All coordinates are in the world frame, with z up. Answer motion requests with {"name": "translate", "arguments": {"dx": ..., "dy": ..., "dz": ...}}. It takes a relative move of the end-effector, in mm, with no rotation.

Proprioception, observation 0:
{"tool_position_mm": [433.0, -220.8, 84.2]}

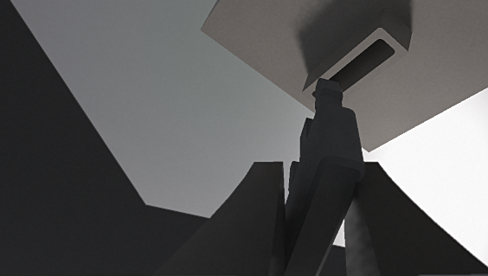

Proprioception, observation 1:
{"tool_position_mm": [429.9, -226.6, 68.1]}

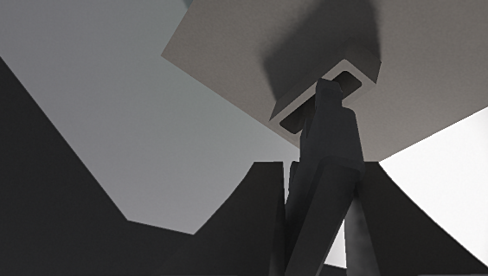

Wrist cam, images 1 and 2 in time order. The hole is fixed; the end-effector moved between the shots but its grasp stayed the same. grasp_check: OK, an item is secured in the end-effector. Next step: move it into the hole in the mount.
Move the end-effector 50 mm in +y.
{"name": "translate", "arguments": {"dx": 0.0, "dy": 50.0, "dz": 0.0}}
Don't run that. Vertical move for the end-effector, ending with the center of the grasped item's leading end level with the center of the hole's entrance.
{"name": "translate", "arguments": {"dx": 0.0, "dy": 0.0, "dz": -11.6}}
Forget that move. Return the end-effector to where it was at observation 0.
{"name": "translate", "arguments": {"dx": 3.1, "dy": 5.8, "dz": 16.1}}
